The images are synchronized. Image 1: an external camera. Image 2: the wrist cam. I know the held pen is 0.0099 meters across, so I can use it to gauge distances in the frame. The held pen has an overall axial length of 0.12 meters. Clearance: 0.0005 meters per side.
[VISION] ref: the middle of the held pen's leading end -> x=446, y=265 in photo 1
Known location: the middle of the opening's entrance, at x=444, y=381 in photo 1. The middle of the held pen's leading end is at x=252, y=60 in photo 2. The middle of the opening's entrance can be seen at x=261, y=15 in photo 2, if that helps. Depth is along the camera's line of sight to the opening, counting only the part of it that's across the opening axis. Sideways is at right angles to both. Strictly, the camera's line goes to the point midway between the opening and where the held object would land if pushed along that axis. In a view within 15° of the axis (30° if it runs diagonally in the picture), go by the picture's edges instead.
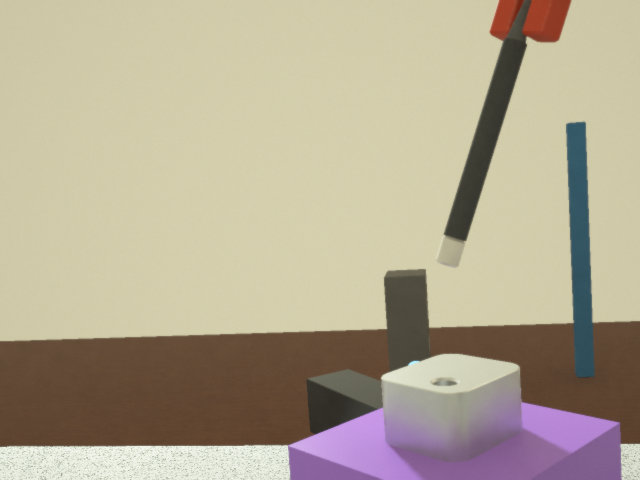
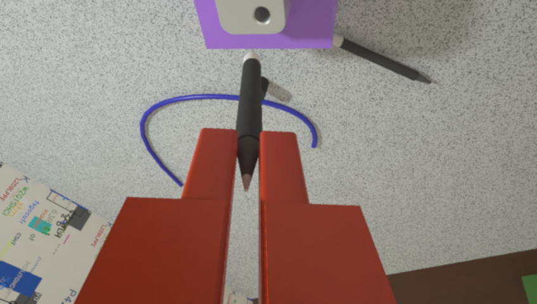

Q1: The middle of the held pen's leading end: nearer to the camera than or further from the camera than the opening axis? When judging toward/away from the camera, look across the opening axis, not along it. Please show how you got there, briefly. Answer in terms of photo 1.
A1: Photo 1: leading end at x=446, y=265, opening at x=444, y=381
Photo 2: leading end at x=252, y=60, opening at x=261, y=15
Let g be the gap along the axis, d the offset away from photo 1's camera, and s the offset to the right in photo 1
s ≈ 3.3 mm
In photo 1 it looks 48.4 mm out along the axis: 0.96 g + 0.29 d = 48.4
In photo 2 it looks 4.7 mm across the axis (right is positive): -0.92 d + 0.4 s = 4.7
Solving: g = 51.5 mm, d = -3.7 mm
So: Nearer

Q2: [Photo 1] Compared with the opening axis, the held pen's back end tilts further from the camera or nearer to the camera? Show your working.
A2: If it were straight, the held pen would be seen about 82° from end-on
It's seen about 86° from end-on
Its back end leans 86 - 82 = 4° further from the camera, so its leading end points nearer to the camera
So: Further

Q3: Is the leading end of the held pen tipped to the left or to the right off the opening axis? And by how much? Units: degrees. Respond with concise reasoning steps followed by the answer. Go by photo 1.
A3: Leading end at x=446, y=265
50 mm back along its center line: x=481, y=150
If it were straight, that would be at x=440, y=146
The difference has a component of 41.6 px to the right
At about 2.44 px/mm, that's 41.6 / 2.44 = 17.0 mm
Its back end leans asin(17.0 / 50) = 20° that way, so its leading end points to the left
So: 20° left

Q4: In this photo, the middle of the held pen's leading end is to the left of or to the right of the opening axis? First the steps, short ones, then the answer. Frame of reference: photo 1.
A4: Leading end at x=446, y=265, opening at x=444, y=381
Gap along the axis ≈ 51.7 mm
Pushed straight in, it lands at x=452, y=384
Its miss has a component of 7.7 px to the right
Scale that way ≈ 2.34 px/mm
Offset = 7.7 / 2.34 = 3.3 mm
So: Right
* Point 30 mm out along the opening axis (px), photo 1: x=441, y=313
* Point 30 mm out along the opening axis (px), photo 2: x=251, y=39
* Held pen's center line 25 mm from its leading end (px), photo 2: x=251, y=75
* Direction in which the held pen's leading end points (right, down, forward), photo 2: [-0.02, -0.52, 0.85]
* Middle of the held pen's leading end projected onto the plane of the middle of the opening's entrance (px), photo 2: x=269, y=16

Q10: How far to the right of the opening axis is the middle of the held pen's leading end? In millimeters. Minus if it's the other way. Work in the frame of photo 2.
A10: 4.7
